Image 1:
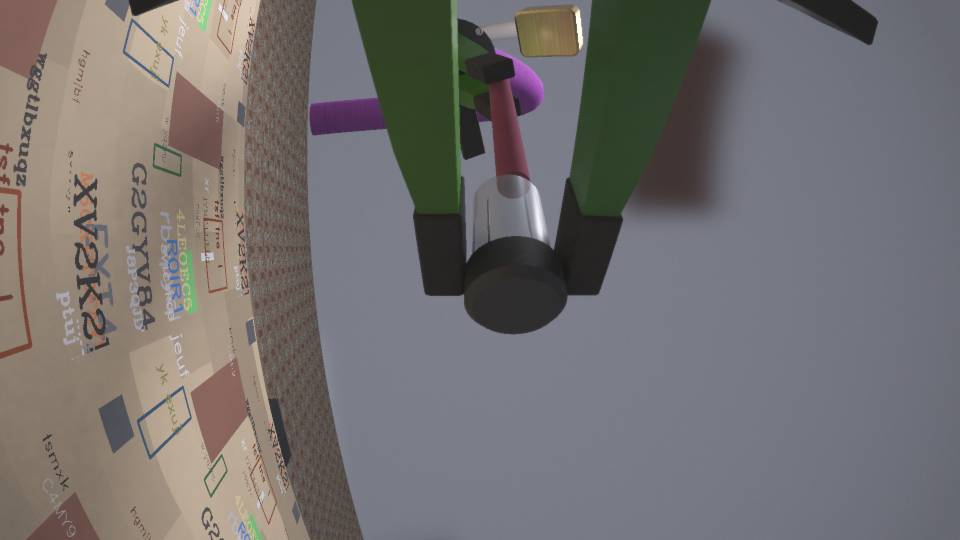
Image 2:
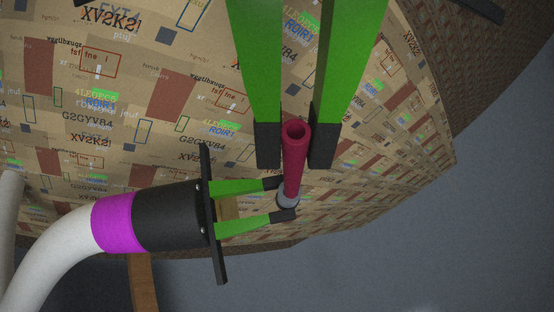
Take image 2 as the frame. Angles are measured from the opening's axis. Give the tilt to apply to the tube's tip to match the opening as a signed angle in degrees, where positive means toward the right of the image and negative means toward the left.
-3°
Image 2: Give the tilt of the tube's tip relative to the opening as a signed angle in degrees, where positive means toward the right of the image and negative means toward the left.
+3°
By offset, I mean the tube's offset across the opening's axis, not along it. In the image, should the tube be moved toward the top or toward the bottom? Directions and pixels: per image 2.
Top
